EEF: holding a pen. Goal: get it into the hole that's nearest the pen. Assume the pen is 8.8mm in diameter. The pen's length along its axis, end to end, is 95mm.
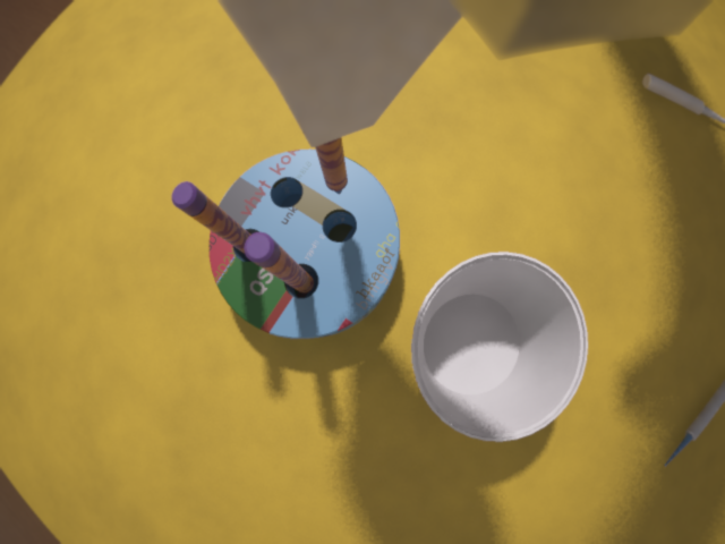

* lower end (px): [339, 194]
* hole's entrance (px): [339, 225]
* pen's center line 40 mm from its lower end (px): [330, 152]
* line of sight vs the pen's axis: 21°
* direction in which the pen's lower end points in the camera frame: [0.03, 0.14, 0.99]
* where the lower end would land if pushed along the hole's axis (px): [341, 206]
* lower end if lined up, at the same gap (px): [336, 215]
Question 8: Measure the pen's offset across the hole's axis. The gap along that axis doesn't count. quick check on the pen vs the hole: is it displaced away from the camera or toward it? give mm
away from the camera, 8.9 mm
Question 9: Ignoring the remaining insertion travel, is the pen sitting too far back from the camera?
Yes.
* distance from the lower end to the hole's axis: 9.5 mm
